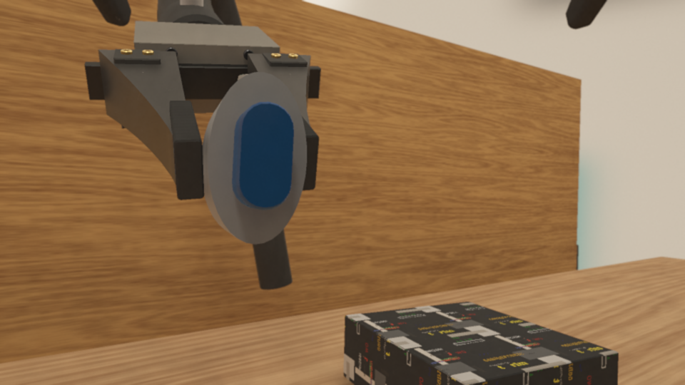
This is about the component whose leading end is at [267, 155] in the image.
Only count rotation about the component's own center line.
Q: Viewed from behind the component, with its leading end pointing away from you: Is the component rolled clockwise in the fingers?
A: no
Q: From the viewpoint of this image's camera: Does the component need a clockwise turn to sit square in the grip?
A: no
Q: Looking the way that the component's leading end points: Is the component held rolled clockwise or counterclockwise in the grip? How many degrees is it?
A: counterclockwise, 7.1°
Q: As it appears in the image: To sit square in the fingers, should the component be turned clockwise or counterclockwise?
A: counterclockwise
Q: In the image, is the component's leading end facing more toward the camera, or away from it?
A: toward
